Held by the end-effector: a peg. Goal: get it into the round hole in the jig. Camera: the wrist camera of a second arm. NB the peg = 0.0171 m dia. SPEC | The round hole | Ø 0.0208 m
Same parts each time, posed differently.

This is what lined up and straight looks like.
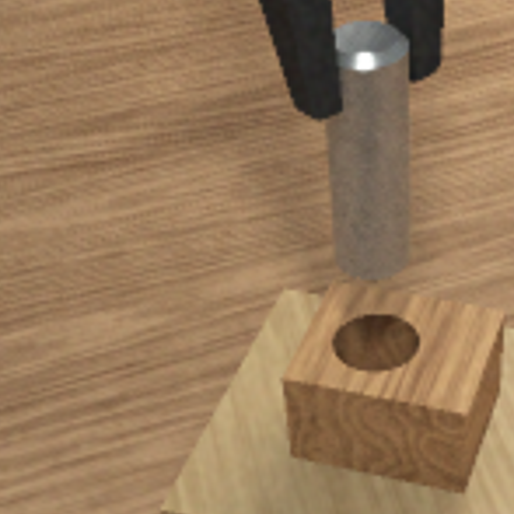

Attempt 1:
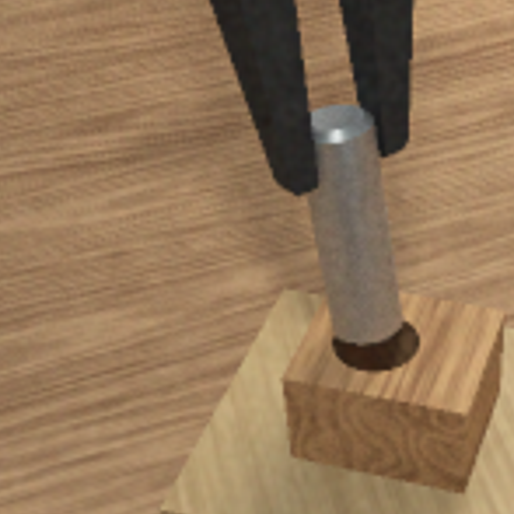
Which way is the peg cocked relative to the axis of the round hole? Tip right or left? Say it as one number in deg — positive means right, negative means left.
6.1
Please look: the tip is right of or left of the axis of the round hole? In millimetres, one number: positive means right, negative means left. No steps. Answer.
-1.6
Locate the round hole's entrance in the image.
[376, 342]
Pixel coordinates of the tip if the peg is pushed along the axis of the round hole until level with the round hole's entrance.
[369, 335]

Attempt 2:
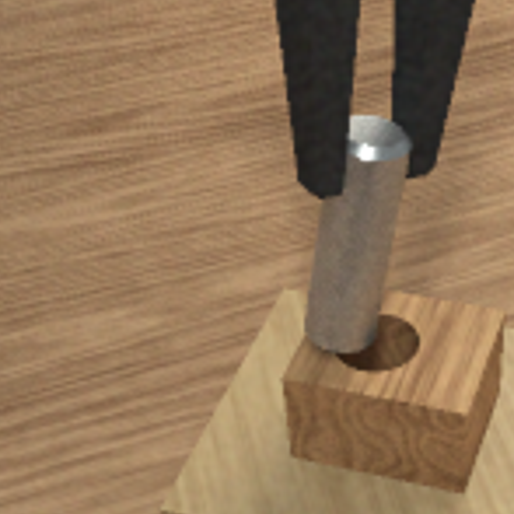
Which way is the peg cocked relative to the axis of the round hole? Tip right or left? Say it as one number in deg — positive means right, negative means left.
-10.6
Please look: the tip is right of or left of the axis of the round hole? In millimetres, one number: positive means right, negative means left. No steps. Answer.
-8.8
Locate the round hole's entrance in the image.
[376, 342]
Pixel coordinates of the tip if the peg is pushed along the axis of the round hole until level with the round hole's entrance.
[339, 343]
